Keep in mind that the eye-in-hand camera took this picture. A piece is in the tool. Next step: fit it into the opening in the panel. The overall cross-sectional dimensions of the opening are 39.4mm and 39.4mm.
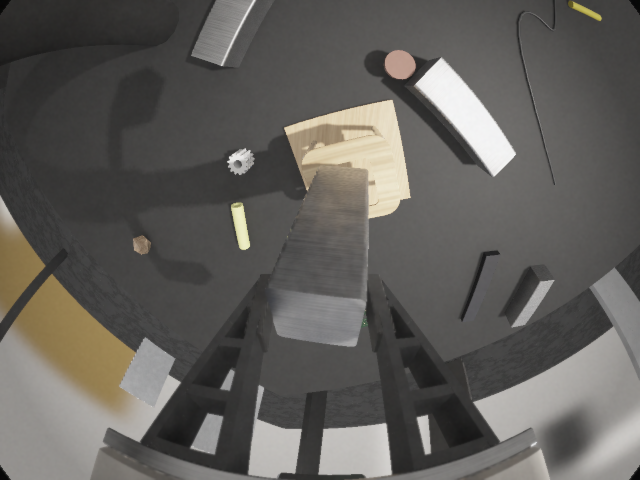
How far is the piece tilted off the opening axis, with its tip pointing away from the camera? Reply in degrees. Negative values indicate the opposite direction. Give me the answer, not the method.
-3.5
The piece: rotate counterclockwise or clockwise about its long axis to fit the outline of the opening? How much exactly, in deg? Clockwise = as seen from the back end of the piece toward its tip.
counterclockwise, 17.0 degrees
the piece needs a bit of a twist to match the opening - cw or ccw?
ccw
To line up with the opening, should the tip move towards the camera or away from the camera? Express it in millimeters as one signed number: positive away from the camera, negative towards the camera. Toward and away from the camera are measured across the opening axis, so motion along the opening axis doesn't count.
+0.7
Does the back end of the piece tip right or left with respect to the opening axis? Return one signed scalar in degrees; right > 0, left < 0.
-4.0
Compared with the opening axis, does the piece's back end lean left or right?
left
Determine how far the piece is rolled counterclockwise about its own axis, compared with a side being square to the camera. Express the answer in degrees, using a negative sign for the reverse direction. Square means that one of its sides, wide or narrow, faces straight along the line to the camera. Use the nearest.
+7.7
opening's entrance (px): (349, 186)
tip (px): (342, 189)
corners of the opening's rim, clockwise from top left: (317, 169), (369, 157), (379, 204), (331, 214)
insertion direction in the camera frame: [0.10, -0.58, 0.81]
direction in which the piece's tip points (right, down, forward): [0.17, -0.63, 0.76]
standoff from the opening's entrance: 6.6 mm
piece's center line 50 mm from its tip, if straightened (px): (340, 225)
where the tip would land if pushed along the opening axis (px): (342, 185)
